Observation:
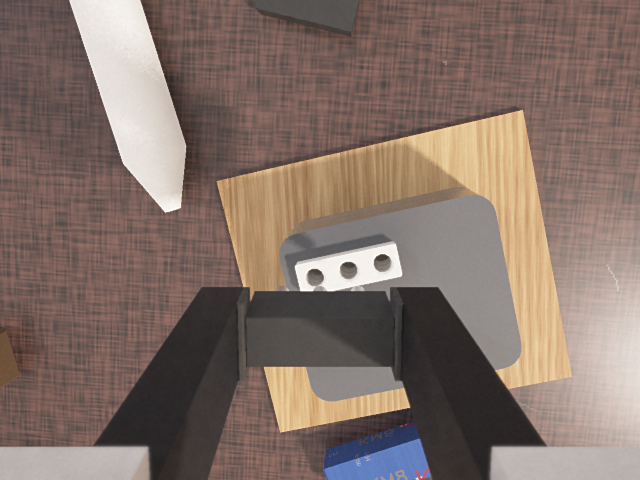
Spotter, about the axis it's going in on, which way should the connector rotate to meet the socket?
Counterclockwise

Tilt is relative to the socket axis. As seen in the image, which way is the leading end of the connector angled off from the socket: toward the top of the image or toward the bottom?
top

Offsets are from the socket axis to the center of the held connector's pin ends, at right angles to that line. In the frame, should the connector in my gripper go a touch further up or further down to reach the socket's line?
up

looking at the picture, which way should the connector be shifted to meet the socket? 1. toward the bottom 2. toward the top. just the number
2

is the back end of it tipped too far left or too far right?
right

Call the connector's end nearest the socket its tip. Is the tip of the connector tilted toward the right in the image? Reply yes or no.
no

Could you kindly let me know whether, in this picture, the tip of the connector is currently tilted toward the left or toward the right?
The tip is tilted toward the left.

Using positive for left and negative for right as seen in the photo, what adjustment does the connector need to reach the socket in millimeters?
-8.6 mm

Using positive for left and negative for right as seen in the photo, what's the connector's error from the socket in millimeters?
+8.6 mm

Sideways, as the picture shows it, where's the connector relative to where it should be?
Too far left
